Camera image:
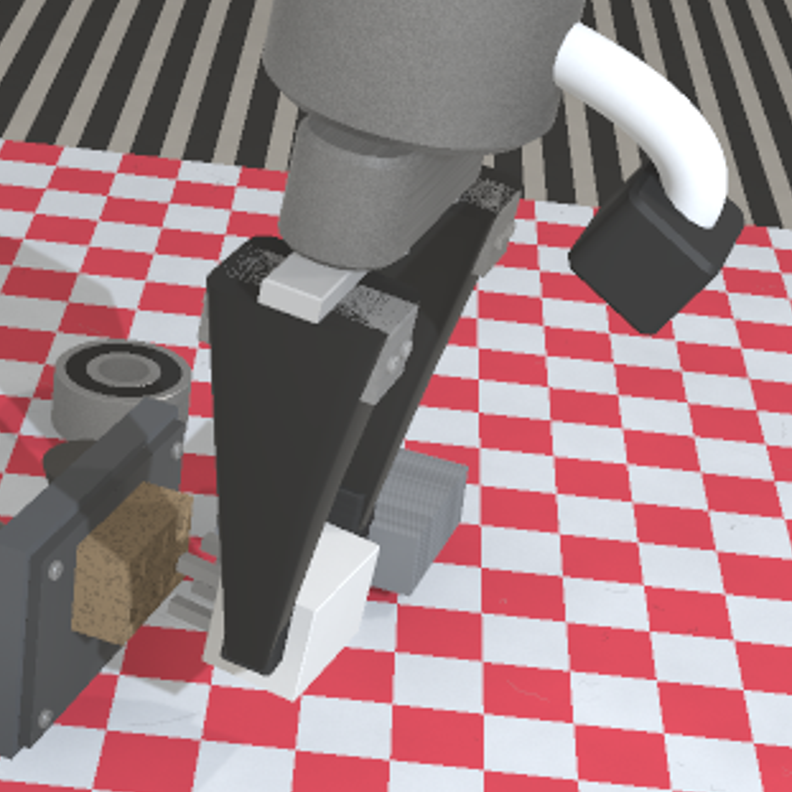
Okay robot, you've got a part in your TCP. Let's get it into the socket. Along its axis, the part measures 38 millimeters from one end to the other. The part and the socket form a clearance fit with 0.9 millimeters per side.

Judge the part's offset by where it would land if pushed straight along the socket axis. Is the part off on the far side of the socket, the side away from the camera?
No

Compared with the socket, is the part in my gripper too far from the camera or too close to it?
It's too close to the camera.

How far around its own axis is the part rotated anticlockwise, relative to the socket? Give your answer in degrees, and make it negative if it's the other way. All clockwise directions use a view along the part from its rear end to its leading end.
-2

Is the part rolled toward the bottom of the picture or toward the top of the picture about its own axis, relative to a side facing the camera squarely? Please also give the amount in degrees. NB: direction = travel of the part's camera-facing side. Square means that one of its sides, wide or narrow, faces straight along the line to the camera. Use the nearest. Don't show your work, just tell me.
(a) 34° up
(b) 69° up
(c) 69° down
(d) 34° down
d

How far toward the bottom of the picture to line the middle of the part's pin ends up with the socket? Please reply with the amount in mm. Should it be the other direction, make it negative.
5

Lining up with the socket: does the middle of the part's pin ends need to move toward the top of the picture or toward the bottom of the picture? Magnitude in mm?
down, 5 mm

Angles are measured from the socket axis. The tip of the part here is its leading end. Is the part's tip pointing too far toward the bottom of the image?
No

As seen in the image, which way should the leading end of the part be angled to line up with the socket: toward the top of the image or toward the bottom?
bottom

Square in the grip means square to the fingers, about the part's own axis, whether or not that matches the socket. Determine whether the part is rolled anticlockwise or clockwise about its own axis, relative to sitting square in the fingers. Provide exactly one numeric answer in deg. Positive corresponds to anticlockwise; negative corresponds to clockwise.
-2

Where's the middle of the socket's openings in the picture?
(159, 569)

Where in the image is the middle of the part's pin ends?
(199, 561)

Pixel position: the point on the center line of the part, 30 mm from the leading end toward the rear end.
(309, 609)

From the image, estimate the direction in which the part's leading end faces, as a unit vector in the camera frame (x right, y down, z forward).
[-0.90, -0.33, 0.29]

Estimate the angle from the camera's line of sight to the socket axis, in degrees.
71°

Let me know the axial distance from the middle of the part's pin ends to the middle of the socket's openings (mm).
12 mm

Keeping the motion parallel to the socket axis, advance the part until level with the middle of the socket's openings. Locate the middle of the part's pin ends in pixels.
(154, 547)
